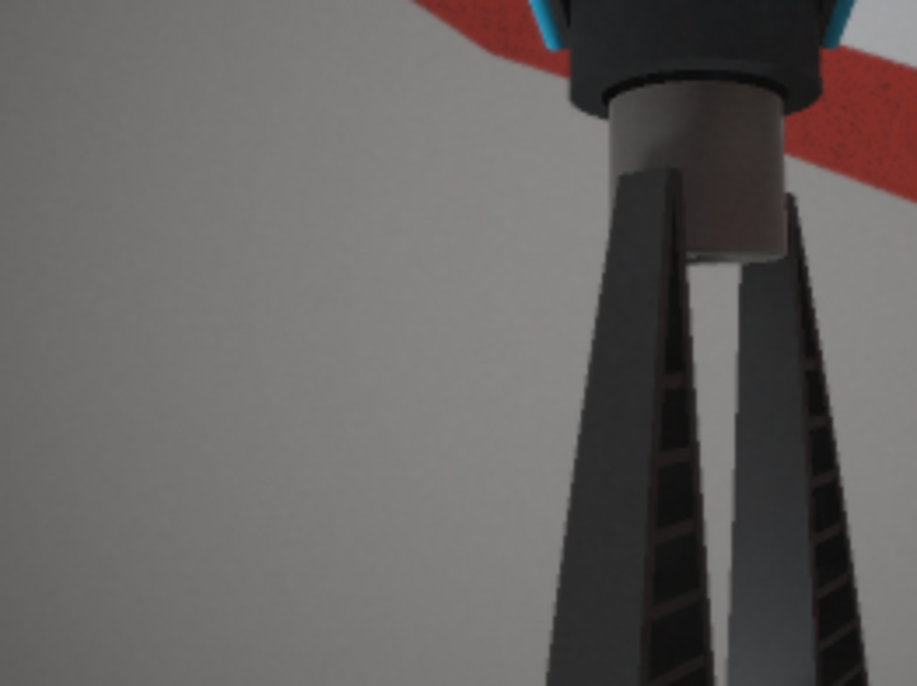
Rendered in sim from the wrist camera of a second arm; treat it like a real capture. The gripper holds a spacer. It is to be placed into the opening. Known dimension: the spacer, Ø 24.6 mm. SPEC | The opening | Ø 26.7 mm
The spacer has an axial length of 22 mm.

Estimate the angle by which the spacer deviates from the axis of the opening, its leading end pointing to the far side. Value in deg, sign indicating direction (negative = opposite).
0
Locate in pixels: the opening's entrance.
(695, 98)
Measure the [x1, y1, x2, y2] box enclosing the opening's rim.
[601, 69, 789, 121]
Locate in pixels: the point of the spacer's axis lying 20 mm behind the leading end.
(698, 246)
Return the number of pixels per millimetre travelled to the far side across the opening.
1.9
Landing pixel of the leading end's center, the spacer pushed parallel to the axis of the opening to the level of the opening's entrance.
(695, 98)
